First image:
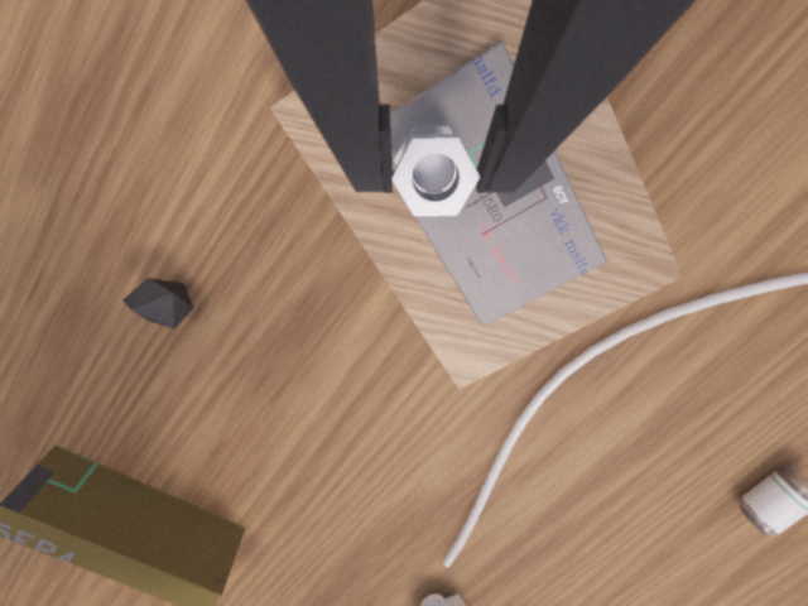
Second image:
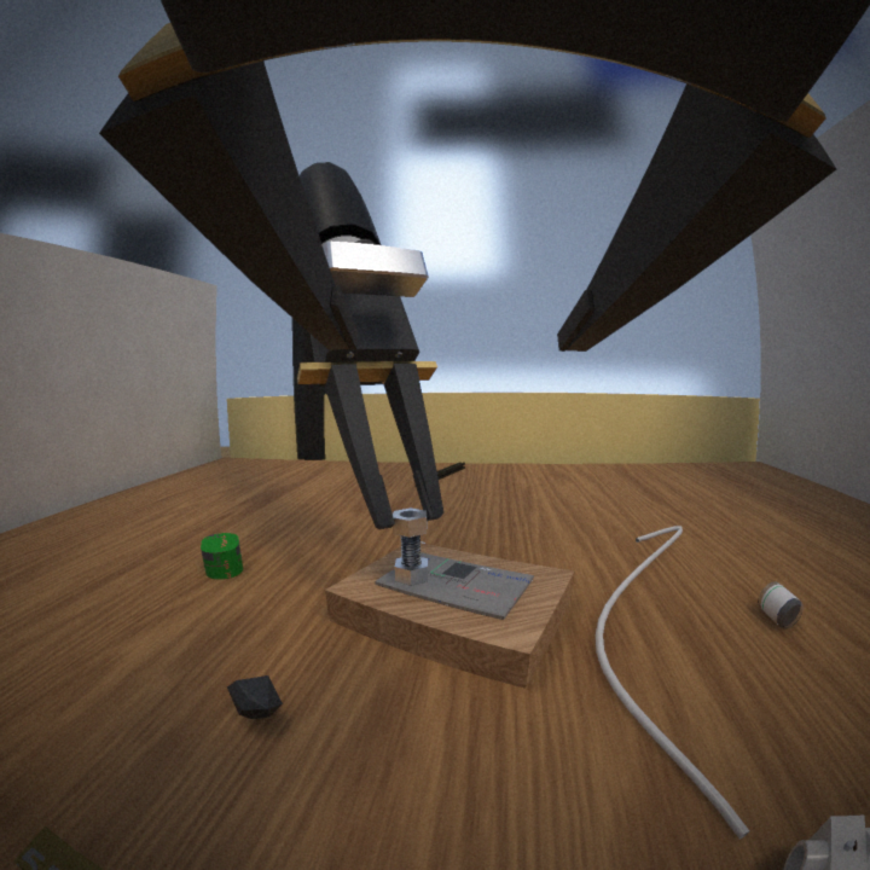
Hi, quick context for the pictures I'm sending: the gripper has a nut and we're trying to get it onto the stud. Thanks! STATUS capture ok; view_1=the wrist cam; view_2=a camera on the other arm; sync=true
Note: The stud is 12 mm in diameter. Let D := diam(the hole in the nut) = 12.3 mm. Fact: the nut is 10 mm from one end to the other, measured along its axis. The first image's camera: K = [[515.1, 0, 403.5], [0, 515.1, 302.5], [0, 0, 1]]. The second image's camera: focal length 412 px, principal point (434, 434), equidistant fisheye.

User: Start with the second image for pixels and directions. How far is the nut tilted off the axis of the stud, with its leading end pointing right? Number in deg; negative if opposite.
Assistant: 0.2
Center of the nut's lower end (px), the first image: (433, 171)
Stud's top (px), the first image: (433, 171)
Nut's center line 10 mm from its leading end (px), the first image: (435, 178)
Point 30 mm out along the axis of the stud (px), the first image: (440, 195)
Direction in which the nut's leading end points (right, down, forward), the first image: [0.00, -0.41, 0.91]
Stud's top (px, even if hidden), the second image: (410, 530)
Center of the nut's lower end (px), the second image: (410, 530)
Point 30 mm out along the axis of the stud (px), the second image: (408, 481)
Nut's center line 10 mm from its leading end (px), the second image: (409, 514)
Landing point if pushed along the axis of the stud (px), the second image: (410, 530)
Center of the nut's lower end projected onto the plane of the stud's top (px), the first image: (433, 171)
